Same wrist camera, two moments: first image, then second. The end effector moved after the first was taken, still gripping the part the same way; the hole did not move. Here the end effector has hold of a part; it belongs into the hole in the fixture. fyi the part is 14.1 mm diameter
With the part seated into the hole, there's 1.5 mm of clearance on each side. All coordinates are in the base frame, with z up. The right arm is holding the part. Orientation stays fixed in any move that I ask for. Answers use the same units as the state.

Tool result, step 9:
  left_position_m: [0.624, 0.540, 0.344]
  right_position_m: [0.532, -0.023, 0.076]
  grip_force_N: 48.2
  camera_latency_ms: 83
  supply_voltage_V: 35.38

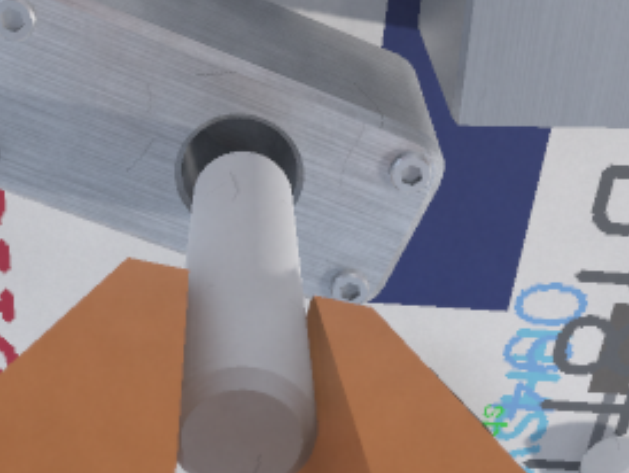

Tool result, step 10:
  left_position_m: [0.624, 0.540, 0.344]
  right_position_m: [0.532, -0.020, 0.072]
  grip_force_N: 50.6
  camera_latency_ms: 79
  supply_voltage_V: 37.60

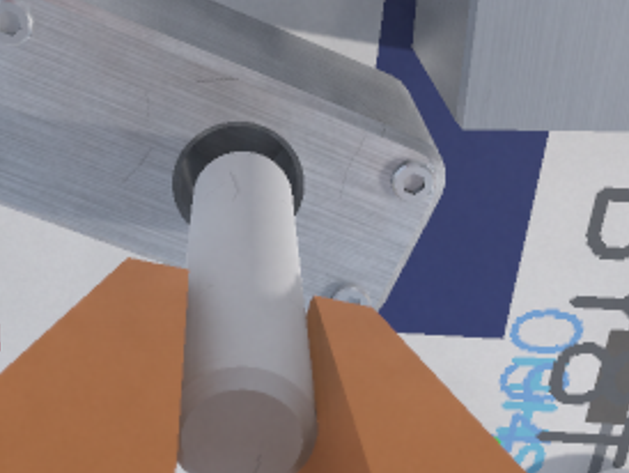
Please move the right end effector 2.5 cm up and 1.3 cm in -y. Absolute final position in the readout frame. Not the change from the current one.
[0.532, -0.033, 0.097]
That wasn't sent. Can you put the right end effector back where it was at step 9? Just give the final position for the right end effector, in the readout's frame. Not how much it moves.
[0.532, -0.023, 0.076]
